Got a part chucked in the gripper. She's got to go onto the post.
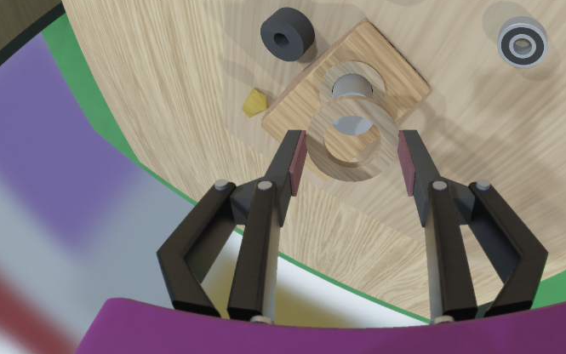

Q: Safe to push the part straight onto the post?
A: Yes. It's lined up and straight, so push it straight on.
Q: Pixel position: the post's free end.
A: (352, 114)
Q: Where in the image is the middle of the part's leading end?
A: (352, 137)
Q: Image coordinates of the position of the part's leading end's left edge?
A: (307, 137)
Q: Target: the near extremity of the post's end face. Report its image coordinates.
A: (352, 92)
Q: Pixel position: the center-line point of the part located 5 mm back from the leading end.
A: (352, 142)
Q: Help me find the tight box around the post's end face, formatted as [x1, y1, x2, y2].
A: [329, 92, 375, 135]
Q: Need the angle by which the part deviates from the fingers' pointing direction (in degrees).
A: 0 degrees
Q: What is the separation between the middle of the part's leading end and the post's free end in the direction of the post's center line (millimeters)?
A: 28.6 mm
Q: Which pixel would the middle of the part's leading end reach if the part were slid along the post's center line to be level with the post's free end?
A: (352, 114)
